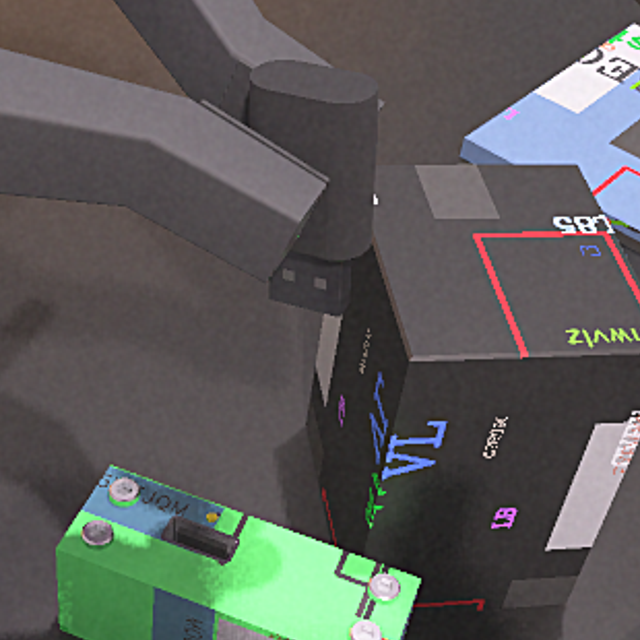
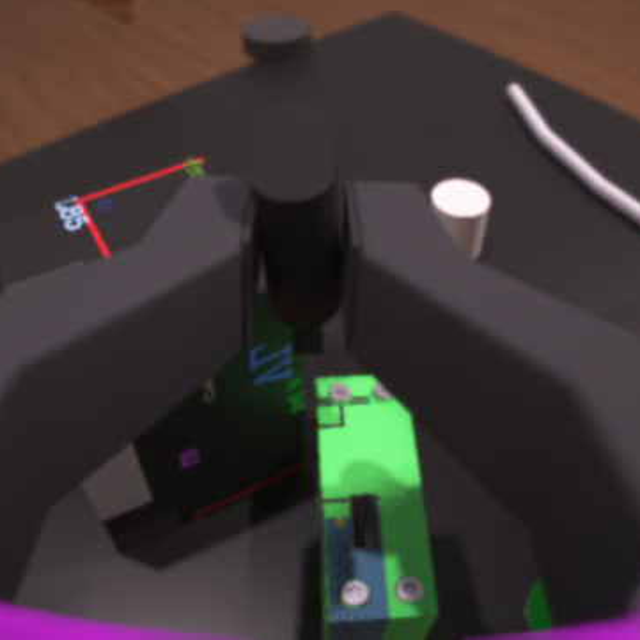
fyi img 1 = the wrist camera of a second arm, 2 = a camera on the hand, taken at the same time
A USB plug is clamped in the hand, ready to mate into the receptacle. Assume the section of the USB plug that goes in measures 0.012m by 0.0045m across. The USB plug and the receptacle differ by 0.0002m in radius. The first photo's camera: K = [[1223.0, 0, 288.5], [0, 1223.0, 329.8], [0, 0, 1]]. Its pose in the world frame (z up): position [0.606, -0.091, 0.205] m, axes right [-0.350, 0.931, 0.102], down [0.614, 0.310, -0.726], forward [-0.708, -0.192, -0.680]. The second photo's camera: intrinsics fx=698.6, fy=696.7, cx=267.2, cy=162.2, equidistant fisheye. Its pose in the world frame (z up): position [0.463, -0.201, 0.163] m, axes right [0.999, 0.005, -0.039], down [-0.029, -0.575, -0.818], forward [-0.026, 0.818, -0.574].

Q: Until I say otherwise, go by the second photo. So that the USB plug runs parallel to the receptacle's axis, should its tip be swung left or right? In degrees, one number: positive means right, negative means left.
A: -2

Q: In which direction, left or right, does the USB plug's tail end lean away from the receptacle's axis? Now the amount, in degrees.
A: left, 2°

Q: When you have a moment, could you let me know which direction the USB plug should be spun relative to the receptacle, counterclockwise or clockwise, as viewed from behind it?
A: Counterclockwise

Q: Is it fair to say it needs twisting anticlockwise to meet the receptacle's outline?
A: Yes

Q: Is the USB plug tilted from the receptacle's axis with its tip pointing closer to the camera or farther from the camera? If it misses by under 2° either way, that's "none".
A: farther

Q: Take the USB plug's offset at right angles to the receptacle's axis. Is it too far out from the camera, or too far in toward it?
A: Too far out from the camera, 9.0 mm.

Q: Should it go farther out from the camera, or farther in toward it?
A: Farther in toward the camera, 9.0 mm.

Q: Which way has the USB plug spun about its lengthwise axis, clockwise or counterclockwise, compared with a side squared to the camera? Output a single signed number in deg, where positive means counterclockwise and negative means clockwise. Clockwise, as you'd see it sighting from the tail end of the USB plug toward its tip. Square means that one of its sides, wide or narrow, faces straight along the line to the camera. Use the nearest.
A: -5
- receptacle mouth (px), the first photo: [200, 539]
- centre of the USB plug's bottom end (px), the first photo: [309, 301]
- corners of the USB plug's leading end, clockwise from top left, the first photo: [280, 284], [350, 302], [339, 318], [268, 300]
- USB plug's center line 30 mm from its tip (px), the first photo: [312, 130]
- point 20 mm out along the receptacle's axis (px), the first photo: [206, 467]
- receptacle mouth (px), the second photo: [365, 521]
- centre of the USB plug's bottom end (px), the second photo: [309, 323]
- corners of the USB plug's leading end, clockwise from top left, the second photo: [296, 294], [324, 293], [323, 354], [294, 355]
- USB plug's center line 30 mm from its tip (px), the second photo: [297, 192]
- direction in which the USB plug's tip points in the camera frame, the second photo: [0.10, 0.74, 0.67]
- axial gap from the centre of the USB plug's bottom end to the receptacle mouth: 52.9 mm
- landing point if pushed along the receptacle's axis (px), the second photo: [308, 481]
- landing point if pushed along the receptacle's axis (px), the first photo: [277, 512]
